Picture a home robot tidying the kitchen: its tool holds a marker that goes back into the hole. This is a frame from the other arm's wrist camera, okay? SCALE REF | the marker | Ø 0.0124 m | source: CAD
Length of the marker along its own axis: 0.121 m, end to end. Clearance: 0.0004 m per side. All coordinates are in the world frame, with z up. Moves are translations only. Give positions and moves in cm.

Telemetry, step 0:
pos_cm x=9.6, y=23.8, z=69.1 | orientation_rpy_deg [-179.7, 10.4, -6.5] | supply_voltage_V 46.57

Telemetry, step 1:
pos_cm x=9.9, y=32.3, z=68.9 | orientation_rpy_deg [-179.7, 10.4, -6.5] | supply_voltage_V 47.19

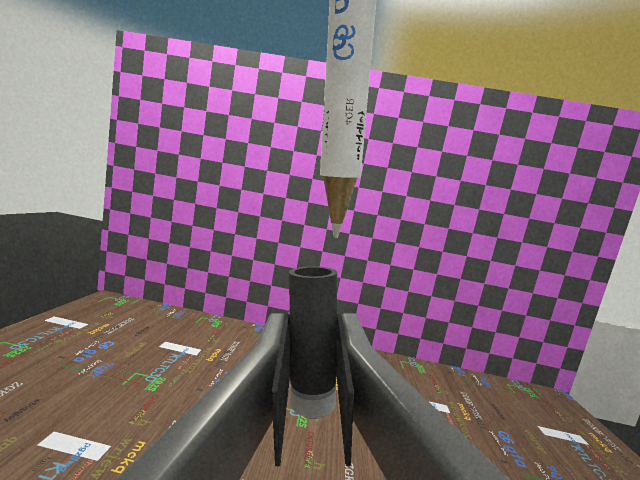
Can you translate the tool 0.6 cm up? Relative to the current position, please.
x=0.0, y=0.0, z=0.6
